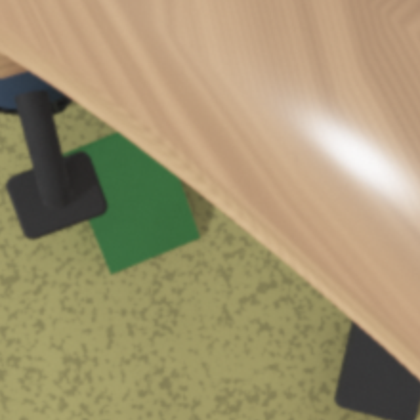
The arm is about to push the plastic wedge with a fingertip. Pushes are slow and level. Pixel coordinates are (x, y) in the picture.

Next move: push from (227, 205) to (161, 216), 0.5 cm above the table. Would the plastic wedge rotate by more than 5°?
Yes.
